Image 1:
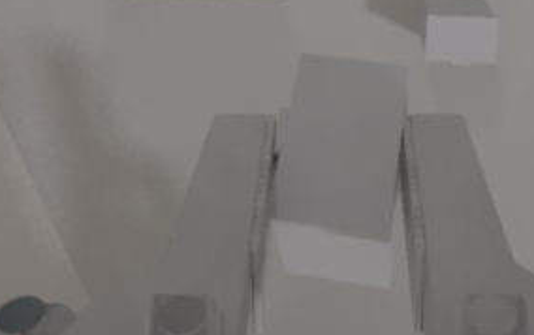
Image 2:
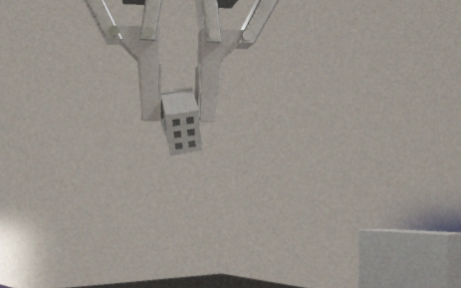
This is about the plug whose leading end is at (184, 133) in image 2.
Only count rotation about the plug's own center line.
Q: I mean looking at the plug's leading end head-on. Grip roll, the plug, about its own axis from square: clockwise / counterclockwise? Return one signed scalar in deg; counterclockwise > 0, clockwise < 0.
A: 9.3
